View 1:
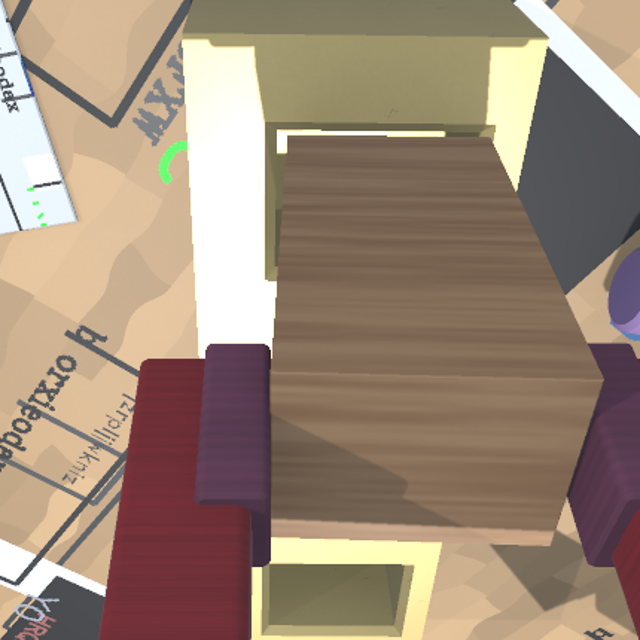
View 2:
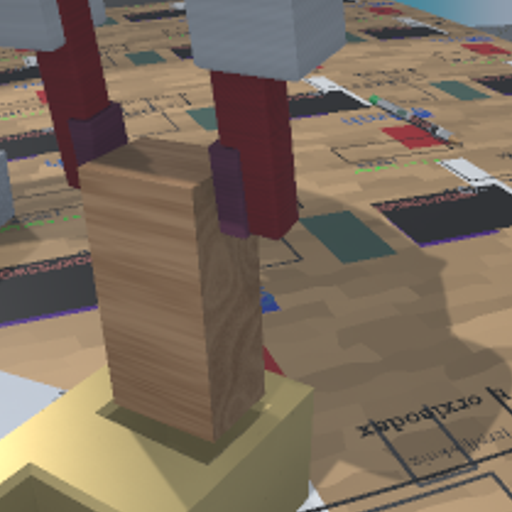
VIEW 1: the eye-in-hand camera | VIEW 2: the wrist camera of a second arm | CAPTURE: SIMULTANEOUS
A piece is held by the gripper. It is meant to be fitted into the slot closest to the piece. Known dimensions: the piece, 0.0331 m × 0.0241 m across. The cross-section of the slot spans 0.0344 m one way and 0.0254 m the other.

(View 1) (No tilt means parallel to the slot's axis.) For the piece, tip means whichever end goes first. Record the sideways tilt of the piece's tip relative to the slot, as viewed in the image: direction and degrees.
Right, 2°
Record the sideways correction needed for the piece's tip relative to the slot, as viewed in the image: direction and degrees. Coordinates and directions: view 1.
Left, 2°
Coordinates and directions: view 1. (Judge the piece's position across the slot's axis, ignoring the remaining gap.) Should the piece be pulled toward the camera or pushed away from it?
pushed
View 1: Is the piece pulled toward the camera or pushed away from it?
pulled
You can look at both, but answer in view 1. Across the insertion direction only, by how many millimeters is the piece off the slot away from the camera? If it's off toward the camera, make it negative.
-1 mm
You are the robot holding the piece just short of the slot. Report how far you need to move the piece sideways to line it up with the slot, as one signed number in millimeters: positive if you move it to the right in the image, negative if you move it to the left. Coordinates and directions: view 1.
-2 mm
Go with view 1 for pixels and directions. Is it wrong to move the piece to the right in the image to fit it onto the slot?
Yes
